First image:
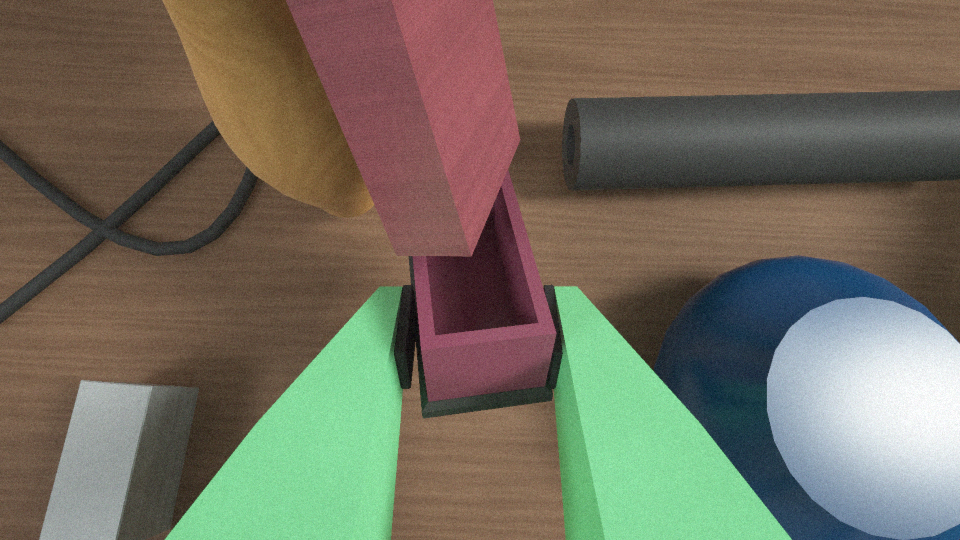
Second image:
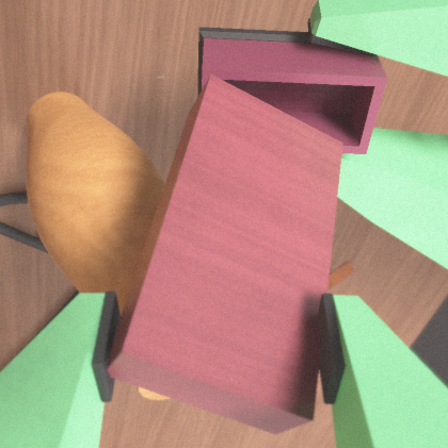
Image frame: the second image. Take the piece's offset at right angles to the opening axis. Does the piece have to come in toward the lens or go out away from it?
out

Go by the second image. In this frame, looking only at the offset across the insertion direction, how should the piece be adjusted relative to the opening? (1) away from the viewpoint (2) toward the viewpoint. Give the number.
1

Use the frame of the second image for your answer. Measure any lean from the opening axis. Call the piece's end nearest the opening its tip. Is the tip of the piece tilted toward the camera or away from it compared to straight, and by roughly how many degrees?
Toward the camera, 10°

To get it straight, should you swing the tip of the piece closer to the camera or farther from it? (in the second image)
farther

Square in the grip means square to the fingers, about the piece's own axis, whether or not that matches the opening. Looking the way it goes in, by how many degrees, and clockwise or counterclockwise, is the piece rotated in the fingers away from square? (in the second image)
It's rotated 25° clockwise away from square.

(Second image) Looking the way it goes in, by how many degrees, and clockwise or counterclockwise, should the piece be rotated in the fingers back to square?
It should be rotated 25° counterclockwise back to square.

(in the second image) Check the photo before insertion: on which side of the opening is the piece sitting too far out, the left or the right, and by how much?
The left, 6.5 mm

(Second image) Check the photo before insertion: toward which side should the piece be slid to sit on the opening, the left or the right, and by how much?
The right, 6.5 mm

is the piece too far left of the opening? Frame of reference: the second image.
yes

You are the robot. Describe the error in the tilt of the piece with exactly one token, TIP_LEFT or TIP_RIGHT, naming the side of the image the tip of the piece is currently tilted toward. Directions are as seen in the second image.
TIP_RIGHT

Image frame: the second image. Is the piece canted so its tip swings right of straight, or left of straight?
Right

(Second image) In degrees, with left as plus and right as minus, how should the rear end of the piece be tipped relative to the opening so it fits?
-13°

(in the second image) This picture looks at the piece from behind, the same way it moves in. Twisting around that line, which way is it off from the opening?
Clockwise.
